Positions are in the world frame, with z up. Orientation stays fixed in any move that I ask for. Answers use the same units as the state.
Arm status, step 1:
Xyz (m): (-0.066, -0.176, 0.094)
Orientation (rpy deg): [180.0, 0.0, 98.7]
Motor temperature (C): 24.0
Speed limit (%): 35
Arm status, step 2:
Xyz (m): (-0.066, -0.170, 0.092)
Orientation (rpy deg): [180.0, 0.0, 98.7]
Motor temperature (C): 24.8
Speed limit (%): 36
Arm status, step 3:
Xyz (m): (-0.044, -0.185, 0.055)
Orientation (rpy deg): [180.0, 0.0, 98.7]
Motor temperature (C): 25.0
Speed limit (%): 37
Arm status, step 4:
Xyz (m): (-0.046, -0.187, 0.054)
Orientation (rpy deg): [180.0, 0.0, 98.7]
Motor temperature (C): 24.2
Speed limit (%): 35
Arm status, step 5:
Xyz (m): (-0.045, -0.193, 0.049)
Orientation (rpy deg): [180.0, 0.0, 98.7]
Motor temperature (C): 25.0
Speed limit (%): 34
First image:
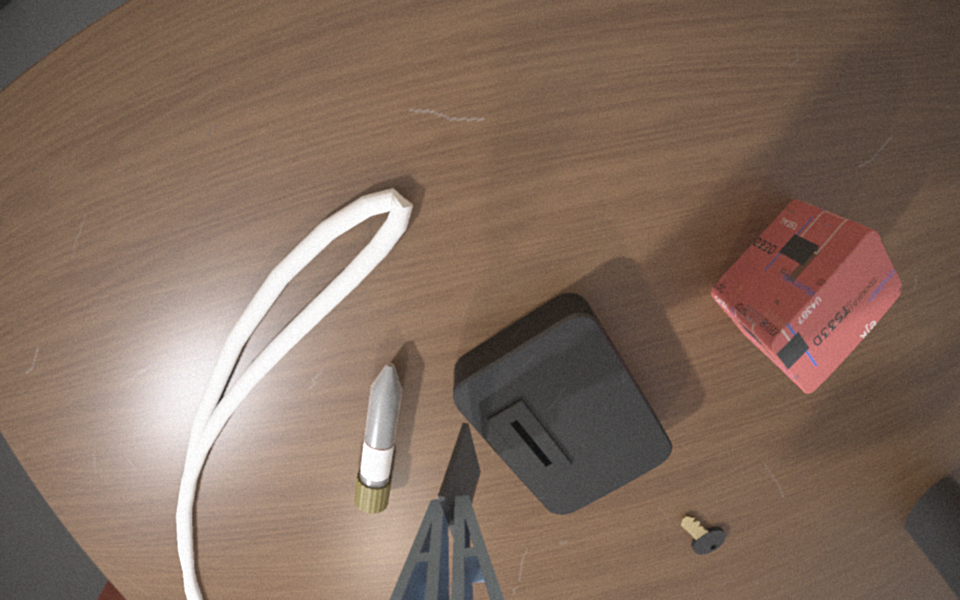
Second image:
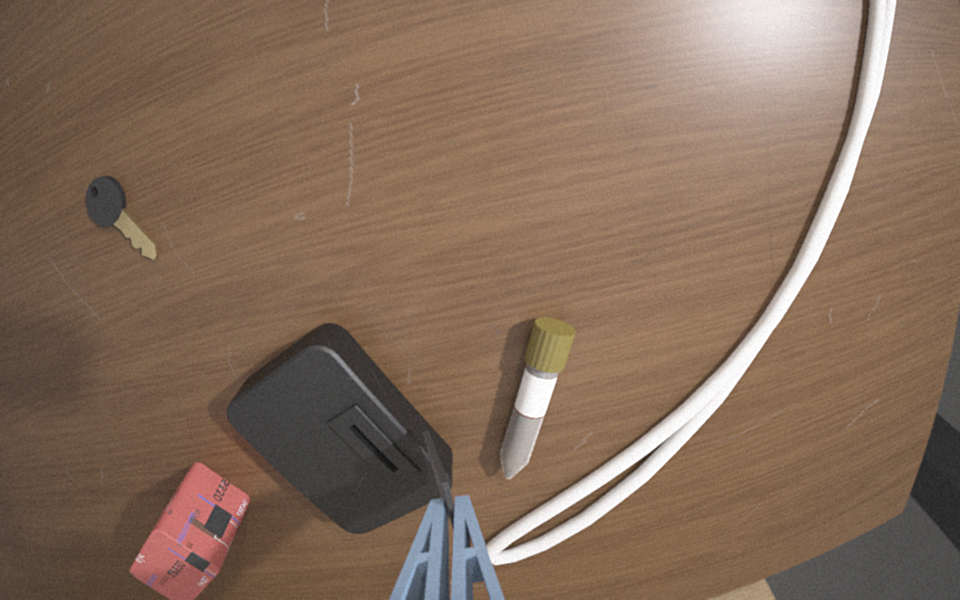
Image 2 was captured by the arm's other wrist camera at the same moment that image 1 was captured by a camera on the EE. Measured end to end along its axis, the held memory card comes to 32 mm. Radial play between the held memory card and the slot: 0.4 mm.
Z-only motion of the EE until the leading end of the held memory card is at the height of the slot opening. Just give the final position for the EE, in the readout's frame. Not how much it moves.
(-0.045, -0.193, 0.046)
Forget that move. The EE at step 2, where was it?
(-0.066, -0.170, 0.092)
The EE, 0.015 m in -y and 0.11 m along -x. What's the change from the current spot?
(-0.110, -0.015, 0.000)
